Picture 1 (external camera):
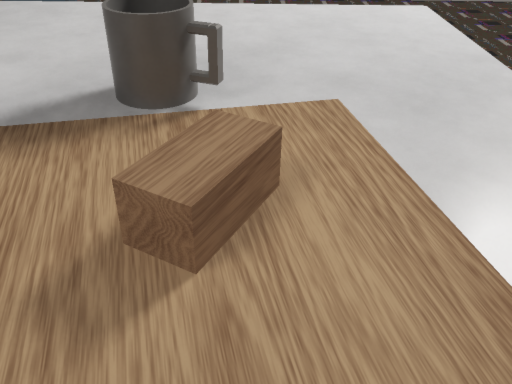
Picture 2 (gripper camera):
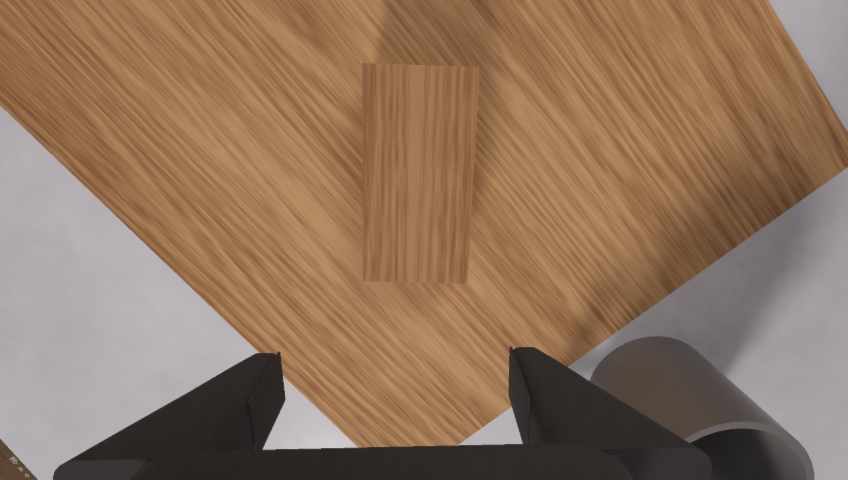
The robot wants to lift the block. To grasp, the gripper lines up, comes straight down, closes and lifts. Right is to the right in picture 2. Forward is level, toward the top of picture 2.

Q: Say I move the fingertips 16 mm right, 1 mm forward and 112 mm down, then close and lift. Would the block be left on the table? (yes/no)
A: yes

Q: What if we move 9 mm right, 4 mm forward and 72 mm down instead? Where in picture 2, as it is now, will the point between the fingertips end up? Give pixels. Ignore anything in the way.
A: [426, 276]

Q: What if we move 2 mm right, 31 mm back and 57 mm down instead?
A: [408, 367]

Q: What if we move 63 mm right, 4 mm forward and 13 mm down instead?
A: [595, 340]

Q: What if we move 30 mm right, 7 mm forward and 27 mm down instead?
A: [488, 314]

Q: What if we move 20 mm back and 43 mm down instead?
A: [402, 359]

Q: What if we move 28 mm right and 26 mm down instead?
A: [479, 332]

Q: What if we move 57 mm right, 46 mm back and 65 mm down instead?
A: [532, 388]
